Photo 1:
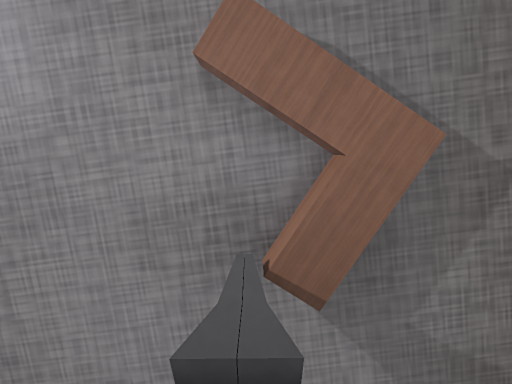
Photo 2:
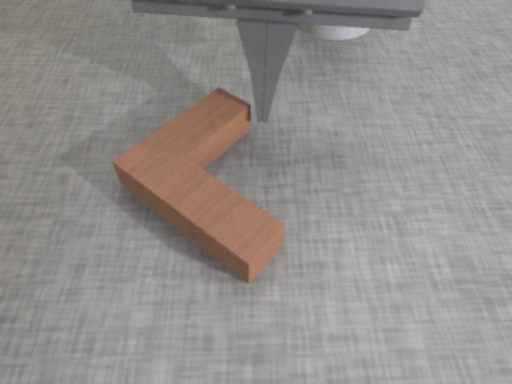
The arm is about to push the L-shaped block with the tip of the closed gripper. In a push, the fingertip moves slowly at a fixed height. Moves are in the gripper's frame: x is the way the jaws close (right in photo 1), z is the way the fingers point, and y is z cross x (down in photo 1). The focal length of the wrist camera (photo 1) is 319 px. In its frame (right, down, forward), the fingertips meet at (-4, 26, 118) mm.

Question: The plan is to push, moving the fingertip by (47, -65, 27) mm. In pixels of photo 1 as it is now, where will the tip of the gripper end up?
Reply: (379, 61)

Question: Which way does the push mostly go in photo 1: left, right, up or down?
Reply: up

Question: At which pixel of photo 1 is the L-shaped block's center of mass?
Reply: (320, 149)

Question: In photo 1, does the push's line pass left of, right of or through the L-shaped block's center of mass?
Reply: Through it

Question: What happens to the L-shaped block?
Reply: It slides along with almost no turn.

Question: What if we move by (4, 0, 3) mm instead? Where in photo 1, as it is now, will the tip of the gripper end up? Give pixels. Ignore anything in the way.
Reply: (256, 256)
